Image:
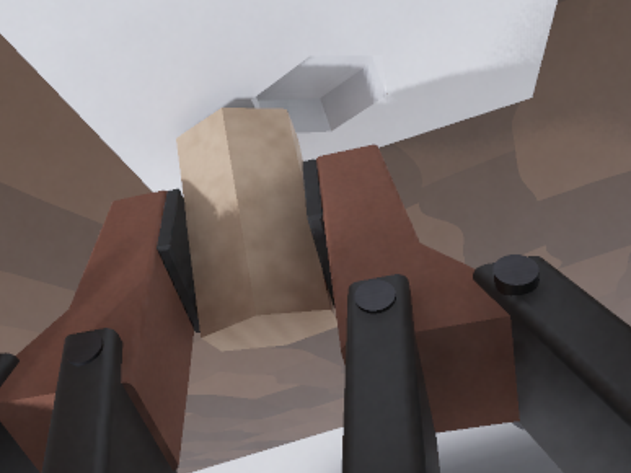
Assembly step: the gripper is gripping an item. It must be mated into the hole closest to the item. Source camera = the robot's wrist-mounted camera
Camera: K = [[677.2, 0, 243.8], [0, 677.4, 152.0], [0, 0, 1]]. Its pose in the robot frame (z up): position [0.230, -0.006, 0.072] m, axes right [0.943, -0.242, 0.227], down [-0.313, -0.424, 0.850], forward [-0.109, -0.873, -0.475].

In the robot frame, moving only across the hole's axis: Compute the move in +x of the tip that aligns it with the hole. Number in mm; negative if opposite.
15.9

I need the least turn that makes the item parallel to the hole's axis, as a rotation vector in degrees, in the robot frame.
[0, 4, 0]

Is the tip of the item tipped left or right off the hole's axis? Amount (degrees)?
Right, 4°

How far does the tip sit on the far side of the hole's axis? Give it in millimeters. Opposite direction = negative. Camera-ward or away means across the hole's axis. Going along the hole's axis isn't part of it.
1.6

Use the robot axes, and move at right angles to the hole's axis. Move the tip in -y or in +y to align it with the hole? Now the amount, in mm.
+y, 0.8 mm

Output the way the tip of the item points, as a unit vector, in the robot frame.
[0.07, 0.00, -1.00]

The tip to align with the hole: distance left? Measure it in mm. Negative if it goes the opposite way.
-15.9

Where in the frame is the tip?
(238, 138)

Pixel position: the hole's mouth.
(321, 97)

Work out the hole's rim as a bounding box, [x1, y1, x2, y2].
[253, 55, 386, 134]

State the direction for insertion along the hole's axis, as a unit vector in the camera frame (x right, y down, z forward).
[-0.23, -0.85, 0.48]

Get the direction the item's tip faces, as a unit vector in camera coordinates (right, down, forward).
[-0.15, -0.87, 0.47]

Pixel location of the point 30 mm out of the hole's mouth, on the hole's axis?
(377, 257)

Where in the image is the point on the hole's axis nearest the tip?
(325, 107)
